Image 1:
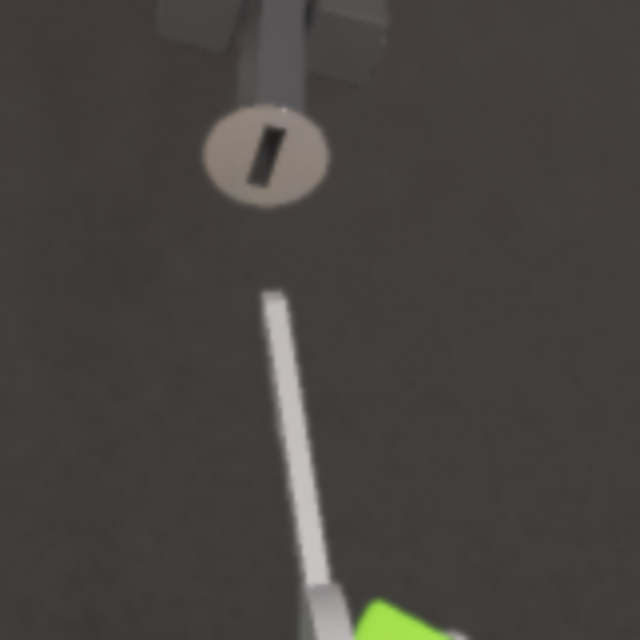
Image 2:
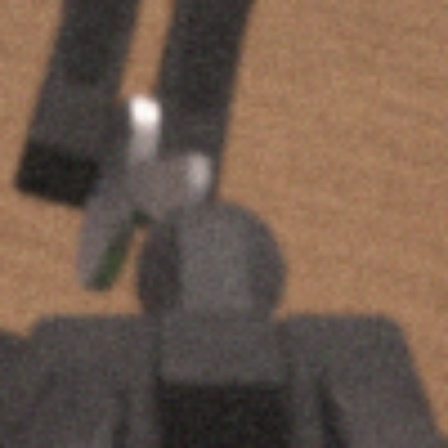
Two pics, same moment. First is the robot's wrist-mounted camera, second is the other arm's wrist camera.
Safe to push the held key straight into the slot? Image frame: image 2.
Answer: No. Swing the held key's back end 13.5° right and 13.5° to the near side, pivoting on its tip. Twist it 15.4° clockwise, as seen from its back end. Move the held key 0.9 mm right and 0.9 mm to the far side. Then guide it straight in.
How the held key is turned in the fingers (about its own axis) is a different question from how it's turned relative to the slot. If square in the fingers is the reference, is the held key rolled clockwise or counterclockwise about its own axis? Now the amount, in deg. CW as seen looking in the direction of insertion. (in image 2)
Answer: Clockwise, 1.3°
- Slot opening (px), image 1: (266, 156)
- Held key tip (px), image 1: (271, 298)
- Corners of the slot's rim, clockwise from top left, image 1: (265, 123), (287, 129), (267, 188), (245, 183)
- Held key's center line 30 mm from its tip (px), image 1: (312, 572)
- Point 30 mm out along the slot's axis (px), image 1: (258, 334)
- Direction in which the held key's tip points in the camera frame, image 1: [-0.16, -0.78, 0.61]
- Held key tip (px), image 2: (196, 196)
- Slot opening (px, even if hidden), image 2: (210, 275)
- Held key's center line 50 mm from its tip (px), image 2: (107, 193)
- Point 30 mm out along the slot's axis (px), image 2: (205, 192)
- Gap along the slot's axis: 25.2 mm
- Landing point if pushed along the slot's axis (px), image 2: (199, 266)
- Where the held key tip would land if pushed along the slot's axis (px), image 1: (276, 152)
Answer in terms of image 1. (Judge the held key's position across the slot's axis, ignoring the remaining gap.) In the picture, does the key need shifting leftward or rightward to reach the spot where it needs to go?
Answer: It needs shifting leftward.
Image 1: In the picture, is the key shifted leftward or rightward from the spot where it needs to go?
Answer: It's shifted rightward.
